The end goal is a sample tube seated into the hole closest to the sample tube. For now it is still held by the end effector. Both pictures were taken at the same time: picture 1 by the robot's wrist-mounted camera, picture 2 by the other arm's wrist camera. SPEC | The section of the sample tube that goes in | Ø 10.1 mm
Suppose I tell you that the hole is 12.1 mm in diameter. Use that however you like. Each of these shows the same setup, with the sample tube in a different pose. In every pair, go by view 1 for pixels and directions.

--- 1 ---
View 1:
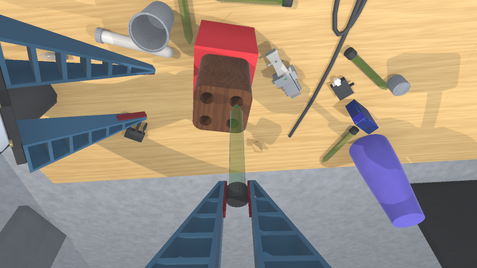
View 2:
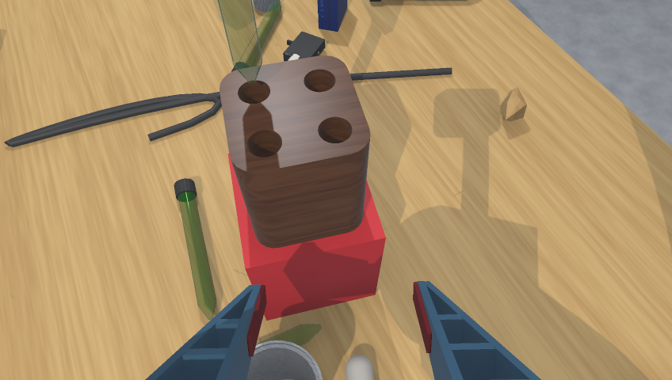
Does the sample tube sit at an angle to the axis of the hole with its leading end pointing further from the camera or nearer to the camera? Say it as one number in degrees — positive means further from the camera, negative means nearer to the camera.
0
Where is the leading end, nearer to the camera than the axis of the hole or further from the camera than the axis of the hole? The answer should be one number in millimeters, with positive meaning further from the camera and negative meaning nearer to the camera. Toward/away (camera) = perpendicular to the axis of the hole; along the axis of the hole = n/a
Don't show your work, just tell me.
0.0
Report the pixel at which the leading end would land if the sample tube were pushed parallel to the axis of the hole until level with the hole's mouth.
(236, 101)
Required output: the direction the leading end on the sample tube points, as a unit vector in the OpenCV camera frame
[-0.01, -0.69, 0.72]

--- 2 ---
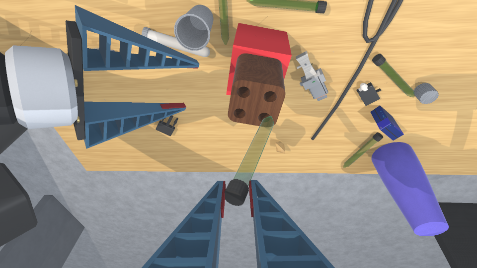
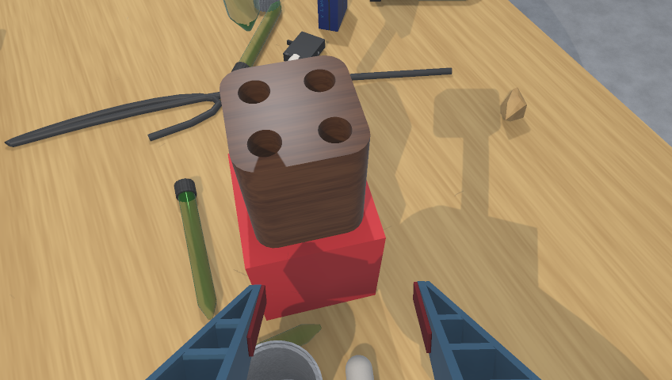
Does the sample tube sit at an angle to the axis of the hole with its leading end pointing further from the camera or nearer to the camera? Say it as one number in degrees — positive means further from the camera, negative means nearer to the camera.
+7
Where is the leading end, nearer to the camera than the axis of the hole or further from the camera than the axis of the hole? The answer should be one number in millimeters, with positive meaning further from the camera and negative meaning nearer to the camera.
+2.4
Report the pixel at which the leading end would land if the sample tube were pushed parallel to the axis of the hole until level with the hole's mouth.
(269, 99)
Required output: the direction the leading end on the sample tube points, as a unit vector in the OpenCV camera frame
[0.33, -0.57, 0.75]

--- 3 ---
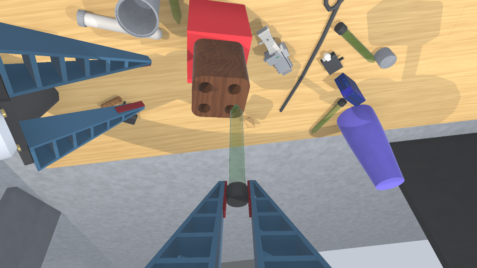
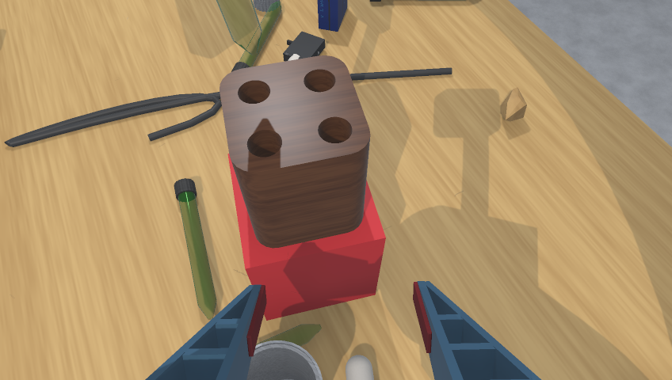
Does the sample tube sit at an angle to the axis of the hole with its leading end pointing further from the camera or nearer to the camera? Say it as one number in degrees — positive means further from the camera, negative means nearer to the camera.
+8
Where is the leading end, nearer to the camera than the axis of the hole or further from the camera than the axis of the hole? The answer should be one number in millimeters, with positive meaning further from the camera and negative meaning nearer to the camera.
+2.7
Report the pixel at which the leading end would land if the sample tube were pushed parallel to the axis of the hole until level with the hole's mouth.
(234, 91)
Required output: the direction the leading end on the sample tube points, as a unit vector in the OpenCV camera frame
[-0.01, -0.69, 0.72]
